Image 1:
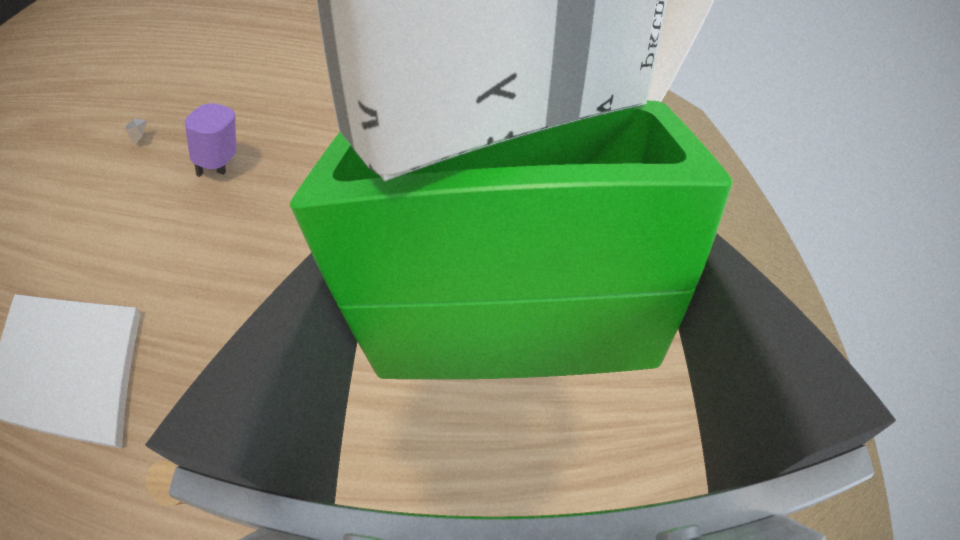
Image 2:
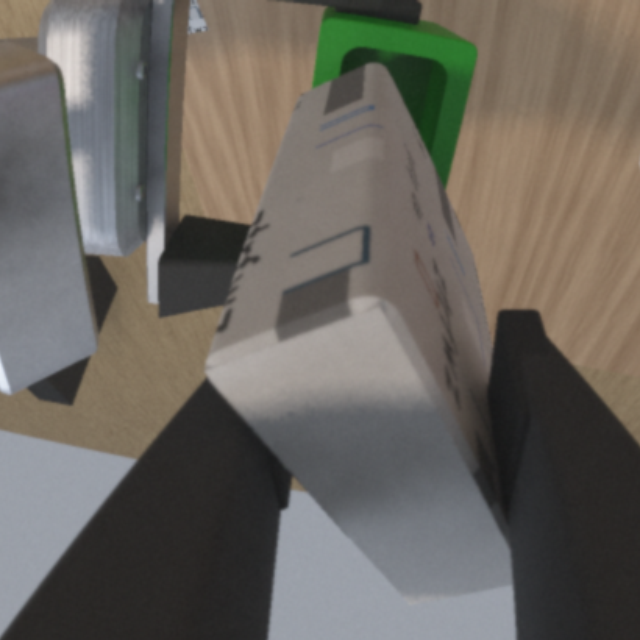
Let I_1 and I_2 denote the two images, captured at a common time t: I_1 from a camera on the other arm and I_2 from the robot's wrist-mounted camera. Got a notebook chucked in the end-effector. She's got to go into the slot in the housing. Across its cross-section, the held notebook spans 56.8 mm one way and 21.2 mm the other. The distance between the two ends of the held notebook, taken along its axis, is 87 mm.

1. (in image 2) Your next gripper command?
Swing the notebook's back end 5° right and 5° toward the camera, pivoting on its leading end. Twist it 35° clockwise, as seen from its back end. Move the notebook 3.3 mm left and 1.9 mm toward the camera. Then push it straight in.
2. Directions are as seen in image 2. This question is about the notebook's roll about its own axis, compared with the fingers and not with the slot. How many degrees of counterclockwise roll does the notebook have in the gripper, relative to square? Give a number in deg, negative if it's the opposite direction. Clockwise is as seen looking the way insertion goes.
+23
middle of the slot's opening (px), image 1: [507, 134]
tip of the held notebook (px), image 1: [508, 108]
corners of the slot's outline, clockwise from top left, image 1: [363, 125], [648, 108], [694, 164], [325, 184]
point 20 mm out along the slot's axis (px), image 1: [498, 20]
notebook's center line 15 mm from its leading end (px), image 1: [512, 26]
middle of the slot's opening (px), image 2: [375, 174]
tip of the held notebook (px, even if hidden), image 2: [392, 183]
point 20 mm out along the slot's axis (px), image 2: [381, 205]
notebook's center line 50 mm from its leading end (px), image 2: [396, 313]
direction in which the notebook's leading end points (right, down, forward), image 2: [0.07, -0.74, 0.67]
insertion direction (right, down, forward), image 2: [0.01, -0.67, 0.74]
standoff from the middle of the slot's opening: 3.5 mm
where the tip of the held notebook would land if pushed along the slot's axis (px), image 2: [390, 178]
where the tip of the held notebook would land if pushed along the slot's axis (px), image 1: [509, 125]
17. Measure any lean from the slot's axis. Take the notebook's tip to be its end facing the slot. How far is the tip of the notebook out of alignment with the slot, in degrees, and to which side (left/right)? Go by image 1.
6 degrees, left
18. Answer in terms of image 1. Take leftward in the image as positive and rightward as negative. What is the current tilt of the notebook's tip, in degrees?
6°
